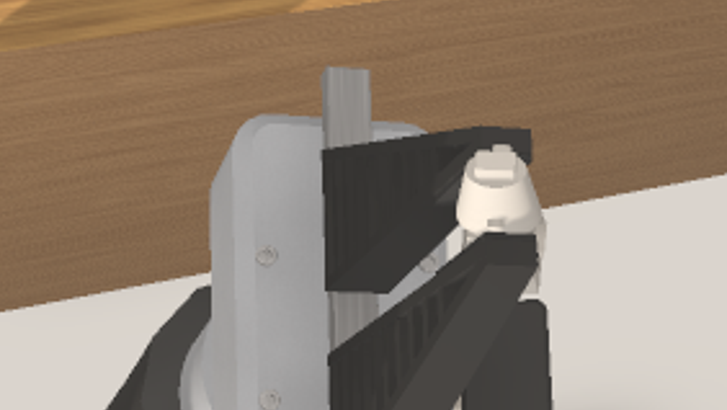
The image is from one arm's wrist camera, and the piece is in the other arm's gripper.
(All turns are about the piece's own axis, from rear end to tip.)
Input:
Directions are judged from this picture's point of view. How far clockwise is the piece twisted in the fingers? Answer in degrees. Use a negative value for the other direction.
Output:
8.1
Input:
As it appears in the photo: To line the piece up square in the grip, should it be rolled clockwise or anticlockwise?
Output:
anticlockwise
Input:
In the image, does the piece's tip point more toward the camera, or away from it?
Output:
toward
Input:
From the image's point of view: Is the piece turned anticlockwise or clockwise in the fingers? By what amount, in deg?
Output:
8.1° clockwise
